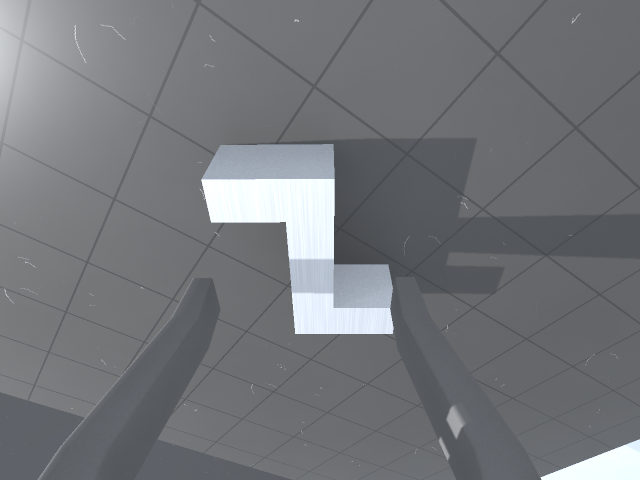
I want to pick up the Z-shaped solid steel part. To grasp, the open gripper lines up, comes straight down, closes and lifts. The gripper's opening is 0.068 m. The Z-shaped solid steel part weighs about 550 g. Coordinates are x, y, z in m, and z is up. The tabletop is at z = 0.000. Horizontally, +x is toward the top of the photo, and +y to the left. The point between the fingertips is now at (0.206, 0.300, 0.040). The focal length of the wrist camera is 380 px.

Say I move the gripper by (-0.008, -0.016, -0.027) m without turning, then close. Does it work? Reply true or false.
true
